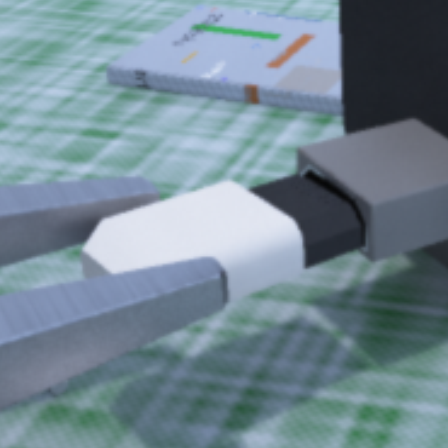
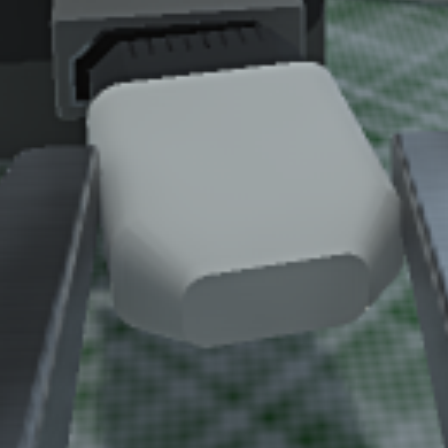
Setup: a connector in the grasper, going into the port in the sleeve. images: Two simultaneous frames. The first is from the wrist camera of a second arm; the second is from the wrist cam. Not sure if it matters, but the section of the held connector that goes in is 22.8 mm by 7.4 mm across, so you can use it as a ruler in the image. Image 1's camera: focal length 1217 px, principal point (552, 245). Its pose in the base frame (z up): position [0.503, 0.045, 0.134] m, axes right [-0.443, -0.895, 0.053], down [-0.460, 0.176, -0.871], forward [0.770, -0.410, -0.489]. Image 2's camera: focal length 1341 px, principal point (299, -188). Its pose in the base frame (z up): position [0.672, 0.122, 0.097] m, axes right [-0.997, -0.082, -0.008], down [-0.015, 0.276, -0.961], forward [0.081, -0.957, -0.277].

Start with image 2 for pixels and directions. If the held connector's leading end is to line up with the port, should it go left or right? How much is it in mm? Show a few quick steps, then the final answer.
Tip at (194, 64), port at (180, 61)
Gap along the axis ≈ 2.4 mm
Pushed straight in, it lands at (193, 54)
Its miss has a component of 13.0 px right
Scale that way ≈ 9.08 px/mm
Offset = 13.0 / 9.08 = 1.4 mm
So: 1.4 mm left

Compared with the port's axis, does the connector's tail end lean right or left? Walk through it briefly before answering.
Tip at (194, 64)
30 mm back along its center line: (247, 214)
If it were straight, that would be at (212, 219)
The difference has a component of 34.9 px right
At about 11.43 px/mm, that's 34.9 / 11.43 = 3.1 mm
Its tail end leans asin(3.1 / 30) = 6° that way, so its tip points left
So: Right

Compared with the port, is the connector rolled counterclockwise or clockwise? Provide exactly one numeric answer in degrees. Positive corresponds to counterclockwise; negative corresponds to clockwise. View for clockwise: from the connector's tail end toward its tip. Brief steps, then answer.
Across its tip, its midline runs from (88, 76) to (296, 51)
Matched to the port, that would run from (88, 76) to (296, 52)
So it's rolled about 0°
So: 0
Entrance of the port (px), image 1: (332, 203)
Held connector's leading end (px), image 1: (324, 206)
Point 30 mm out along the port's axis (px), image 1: (176, 247)
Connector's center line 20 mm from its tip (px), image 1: (227, 239)
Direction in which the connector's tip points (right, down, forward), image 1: [0.72, -0.31, 0.63]
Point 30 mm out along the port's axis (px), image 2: (195, 213)
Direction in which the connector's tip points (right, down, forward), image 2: [-0.23, -0.26, 0.94]
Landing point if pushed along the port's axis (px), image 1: (336, 202)

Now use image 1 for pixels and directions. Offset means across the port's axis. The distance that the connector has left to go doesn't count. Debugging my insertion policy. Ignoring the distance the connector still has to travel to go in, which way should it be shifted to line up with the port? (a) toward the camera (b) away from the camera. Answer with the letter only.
b

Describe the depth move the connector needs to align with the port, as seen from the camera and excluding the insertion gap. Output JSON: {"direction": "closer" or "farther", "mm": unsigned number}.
{"direction": "farther", "mm": 1.6}
